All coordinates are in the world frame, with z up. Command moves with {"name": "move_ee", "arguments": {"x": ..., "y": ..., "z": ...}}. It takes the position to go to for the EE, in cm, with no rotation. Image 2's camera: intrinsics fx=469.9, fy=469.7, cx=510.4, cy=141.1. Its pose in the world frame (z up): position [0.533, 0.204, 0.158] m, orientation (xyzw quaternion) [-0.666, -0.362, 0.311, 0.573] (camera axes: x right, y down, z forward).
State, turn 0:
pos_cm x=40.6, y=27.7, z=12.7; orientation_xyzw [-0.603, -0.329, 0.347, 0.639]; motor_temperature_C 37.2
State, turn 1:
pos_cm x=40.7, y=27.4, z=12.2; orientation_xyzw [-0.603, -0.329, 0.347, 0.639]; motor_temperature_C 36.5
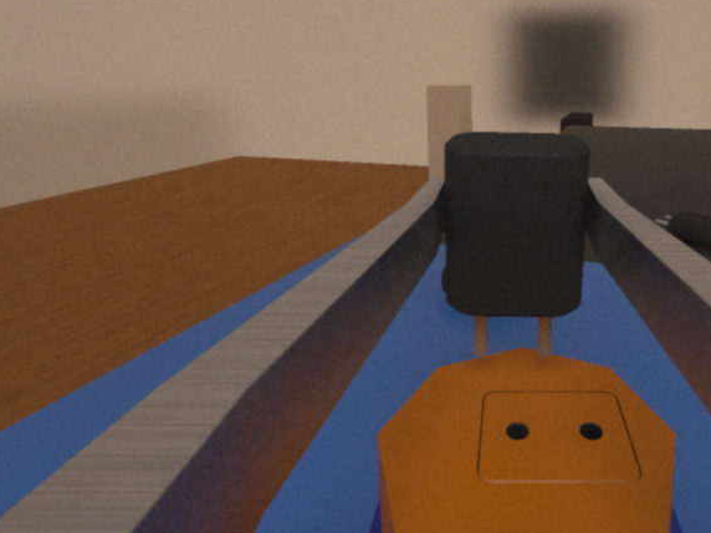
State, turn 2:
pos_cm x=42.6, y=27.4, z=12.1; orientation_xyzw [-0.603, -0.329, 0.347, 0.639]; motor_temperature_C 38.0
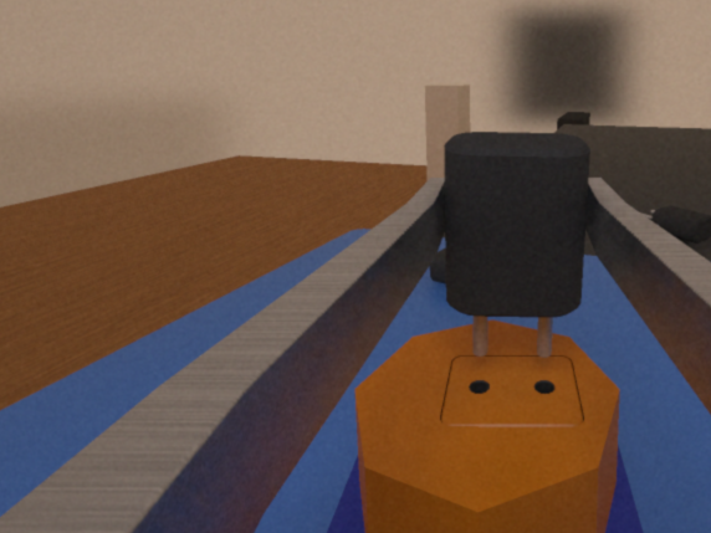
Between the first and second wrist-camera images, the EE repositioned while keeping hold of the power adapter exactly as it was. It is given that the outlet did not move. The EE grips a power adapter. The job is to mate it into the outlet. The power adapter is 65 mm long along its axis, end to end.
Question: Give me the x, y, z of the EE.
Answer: x=42.6, y=27.4, z=12.1
